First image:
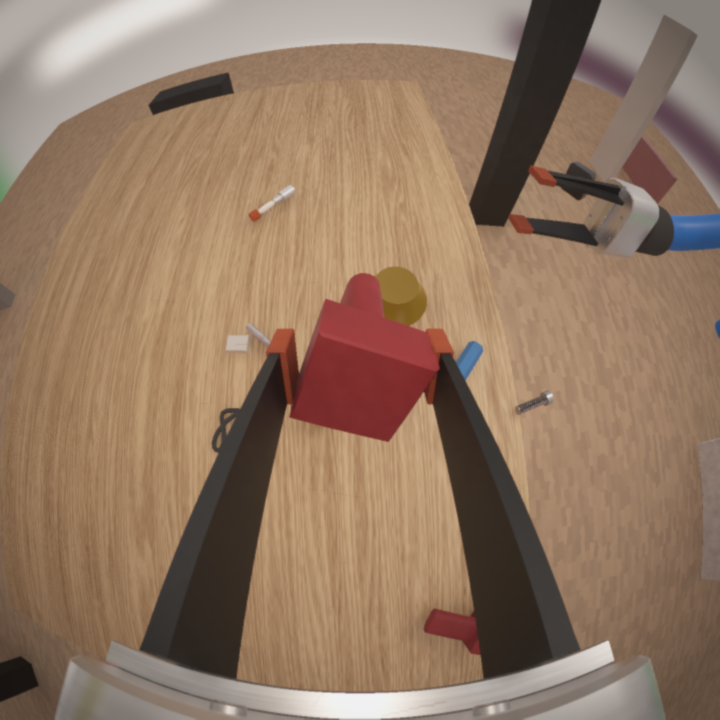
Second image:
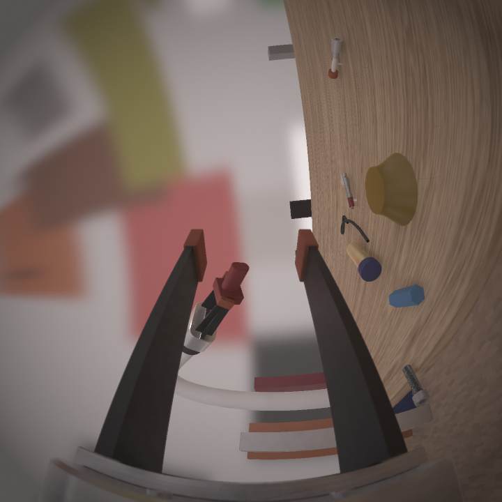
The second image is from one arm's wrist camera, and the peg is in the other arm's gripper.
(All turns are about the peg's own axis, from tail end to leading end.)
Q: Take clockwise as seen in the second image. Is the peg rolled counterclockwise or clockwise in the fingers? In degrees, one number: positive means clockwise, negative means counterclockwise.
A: -21
